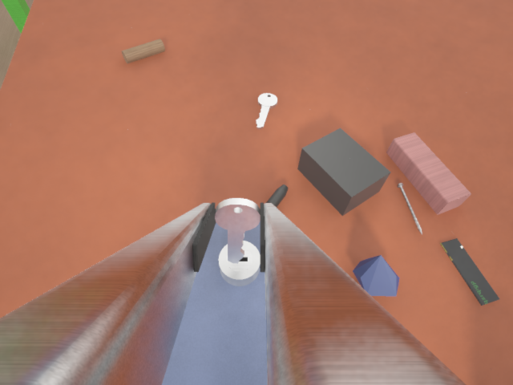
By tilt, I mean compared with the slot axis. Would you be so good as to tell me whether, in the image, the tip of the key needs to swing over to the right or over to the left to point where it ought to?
It needs to swing 3° over to the right.
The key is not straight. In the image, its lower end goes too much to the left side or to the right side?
left
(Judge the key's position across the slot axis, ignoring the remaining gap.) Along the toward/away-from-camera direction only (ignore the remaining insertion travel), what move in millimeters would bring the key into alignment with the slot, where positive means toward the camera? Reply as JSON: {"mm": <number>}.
{"mm": -4.2}
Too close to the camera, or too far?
Too close.
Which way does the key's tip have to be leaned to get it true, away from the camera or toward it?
Away
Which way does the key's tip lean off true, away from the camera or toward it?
Toward
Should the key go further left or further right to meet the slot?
right
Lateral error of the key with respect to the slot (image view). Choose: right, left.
Left
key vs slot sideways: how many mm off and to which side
2.2 mm, left
